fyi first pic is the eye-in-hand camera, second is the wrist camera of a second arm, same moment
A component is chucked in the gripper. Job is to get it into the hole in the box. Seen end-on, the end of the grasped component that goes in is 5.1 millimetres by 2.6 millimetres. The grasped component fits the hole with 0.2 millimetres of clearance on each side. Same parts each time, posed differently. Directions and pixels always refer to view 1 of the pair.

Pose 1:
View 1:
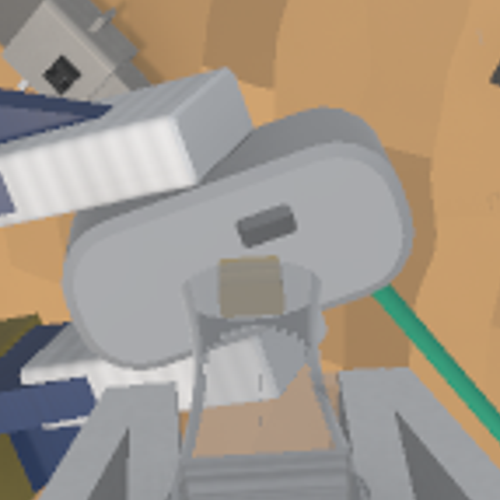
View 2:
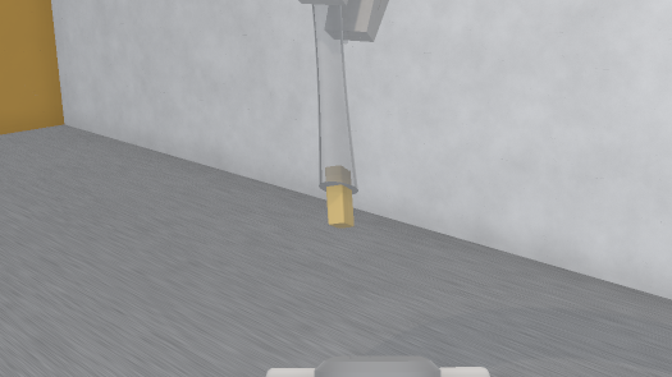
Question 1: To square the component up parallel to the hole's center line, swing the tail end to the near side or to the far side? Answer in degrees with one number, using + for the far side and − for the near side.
3.6
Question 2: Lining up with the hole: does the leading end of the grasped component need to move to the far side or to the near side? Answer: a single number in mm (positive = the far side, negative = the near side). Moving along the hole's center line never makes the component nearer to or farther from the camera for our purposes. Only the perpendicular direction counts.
2.3
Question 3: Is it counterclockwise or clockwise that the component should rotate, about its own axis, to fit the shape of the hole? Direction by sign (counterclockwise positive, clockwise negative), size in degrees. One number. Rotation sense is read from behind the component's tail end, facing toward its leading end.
16.4
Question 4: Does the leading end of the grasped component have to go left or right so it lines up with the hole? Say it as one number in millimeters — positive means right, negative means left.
2.1
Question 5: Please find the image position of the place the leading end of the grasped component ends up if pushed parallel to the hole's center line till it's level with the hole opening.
[240, 207]
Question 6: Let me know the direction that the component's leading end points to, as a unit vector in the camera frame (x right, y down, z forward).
[0.01, -0.27, 0.96]

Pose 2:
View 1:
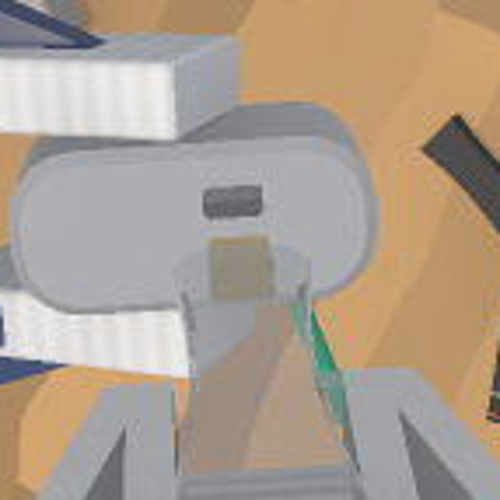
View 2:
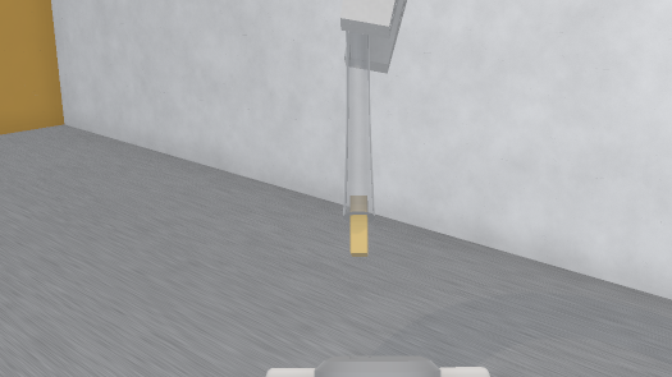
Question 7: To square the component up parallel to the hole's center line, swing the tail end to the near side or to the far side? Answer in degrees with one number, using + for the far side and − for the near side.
0.0
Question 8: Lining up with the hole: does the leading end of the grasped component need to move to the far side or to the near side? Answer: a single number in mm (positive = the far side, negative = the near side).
0.0
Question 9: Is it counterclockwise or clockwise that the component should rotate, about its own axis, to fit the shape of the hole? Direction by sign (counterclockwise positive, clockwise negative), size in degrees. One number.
0.0
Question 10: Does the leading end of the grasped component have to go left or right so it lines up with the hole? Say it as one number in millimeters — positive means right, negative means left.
0.0
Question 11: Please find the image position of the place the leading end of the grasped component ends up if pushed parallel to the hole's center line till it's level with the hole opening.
[233, 202]
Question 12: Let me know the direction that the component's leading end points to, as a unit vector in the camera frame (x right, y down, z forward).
[-0.01, -0.32, 0.95]

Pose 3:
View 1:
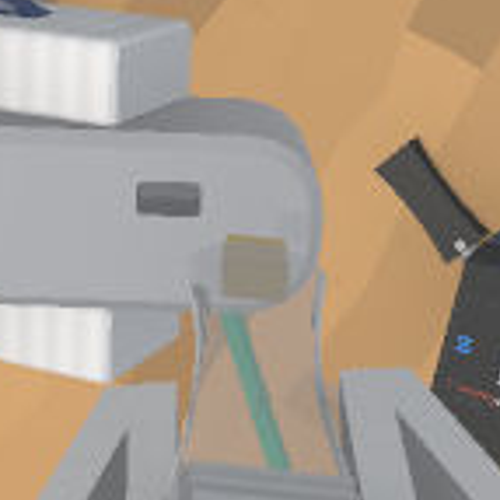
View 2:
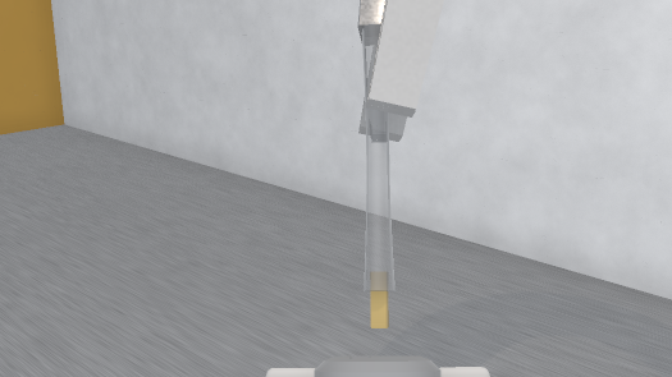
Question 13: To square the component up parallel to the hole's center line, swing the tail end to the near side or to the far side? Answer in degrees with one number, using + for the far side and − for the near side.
0.1
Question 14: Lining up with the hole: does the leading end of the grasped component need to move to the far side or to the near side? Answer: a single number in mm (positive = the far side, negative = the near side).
-3.8
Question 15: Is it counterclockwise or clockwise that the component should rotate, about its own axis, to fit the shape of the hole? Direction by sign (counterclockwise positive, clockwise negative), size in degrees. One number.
4.0
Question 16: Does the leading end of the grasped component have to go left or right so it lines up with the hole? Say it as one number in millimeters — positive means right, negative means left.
-6.9
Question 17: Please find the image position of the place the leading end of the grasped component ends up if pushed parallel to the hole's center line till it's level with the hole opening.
[252, 235]
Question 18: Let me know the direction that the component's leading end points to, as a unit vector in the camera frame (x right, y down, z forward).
[0.02, -0.32, 0.95]

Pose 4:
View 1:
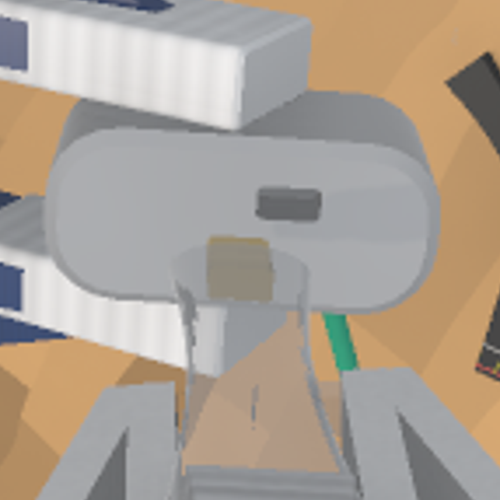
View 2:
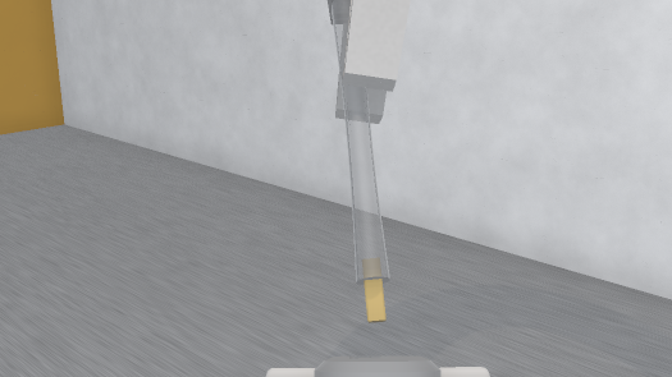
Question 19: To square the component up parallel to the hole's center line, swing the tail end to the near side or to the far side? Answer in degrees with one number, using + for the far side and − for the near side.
4.7
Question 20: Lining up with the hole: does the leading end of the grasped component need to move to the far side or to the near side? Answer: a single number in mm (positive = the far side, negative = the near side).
-2.0
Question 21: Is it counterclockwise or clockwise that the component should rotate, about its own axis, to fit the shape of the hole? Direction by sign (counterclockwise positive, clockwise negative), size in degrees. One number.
0.6
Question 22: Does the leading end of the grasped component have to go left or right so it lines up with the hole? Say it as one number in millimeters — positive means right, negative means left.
4.5
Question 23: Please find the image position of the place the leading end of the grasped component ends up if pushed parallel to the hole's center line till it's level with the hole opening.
[237, 228]
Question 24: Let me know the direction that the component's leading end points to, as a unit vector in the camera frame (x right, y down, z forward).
[-0.01, -0.32, 0.95]
